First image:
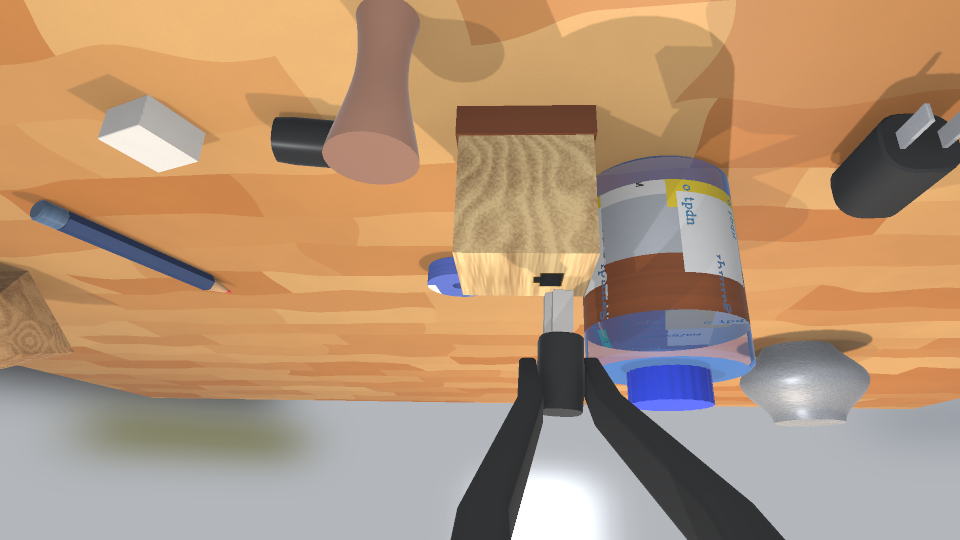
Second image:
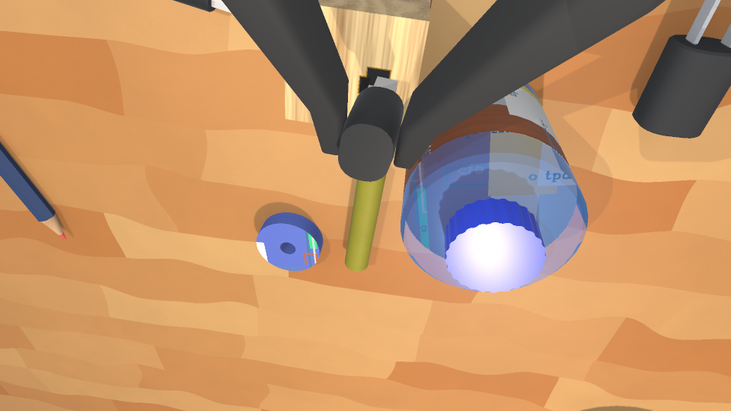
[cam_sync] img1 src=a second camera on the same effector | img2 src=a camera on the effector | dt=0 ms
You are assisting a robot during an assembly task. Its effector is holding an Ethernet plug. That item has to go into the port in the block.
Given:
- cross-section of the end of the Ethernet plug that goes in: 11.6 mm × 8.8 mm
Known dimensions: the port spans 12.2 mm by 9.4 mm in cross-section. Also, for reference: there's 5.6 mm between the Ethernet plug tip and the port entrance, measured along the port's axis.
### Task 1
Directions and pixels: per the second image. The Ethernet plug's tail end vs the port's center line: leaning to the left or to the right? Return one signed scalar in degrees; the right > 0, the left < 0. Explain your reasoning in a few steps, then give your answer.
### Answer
Tip at [384, 95]
30 mm back along its center line: [370, 138]
If it were straight, that would be at [373, 140]
The difference has a component of 3.8 px to the left
At about 3.76 px/mm, that's 3.8 / 3.76 = 1.0 mm
Its tail end leans asin(1.0 / 30) = 2° that way, so its tip points to the right
Answer: -2

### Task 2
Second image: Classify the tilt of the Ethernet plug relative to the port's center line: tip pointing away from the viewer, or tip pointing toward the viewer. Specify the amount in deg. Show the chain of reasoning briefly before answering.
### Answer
If it were straight, the Ethernet plug would be seen about 24° from end-on
It's seen about 23° from end-on
Its tail end leans 24 - 23 = 1° toward the viewer, so its tip points away from the viewer
Answer: 1° away

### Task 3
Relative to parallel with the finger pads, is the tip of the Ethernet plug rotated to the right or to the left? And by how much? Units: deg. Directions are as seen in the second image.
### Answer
4° right

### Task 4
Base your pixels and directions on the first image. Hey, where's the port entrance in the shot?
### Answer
[551, 279]

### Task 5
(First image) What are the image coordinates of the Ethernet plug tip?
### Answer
[560, 295]

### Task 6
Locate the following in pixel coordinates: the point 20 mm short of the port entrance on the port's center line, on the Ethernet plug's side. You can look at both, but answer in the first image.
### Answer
[552, 337]

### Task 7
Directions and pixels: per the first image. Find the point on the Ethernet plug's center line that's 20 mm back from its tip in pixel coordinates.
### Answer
[560, 353]

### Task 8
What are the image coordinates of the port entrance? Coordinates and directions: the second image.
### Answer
[376, 87]

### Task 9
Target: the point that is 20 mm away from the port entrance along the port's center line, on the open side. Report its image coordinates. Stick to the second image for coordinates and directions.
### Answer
[369, 113]

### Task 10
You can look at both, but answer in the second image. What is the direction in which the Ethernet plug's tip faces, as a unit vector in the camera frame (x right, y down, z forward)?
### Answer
[0.16, -0.58, 0.80]

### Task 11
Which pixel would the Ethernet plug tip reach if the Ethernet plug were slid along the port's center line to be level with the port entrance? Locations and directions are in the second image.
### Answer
[386, 88]

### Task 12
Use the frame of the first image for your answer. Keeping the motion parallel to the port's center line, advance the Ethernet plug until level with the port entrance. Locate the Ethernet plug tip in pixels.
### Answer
[560, 280]

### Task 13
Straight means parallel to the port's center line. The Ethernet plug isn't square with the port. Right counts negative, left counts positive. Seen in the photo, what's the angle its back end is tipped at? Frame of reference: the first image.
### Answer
2°
